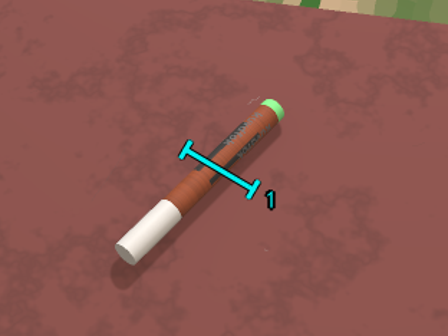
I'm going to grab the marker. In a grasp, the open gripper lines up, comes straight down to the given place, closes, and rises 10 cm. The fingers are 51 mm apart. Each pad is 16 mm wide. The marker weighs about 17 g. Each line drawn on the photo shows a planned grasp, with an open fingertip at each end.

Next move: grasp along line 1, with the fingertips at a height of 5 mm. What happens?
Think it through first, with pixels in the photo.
Open fingertips: (185, 149) and (253, 189)
Way in: clear.
The fingers overlap it by 11 mm from their tips.
Width at the pads: 16 mm
Once gripped, the pads press on it head-on.
Weight: about 17 g
Center of mass: (203, 178), 13 mm horizontally from the middle of where it's gripped
The pads can hold that.
Answer: It's held firmly, and lifts cleanly.
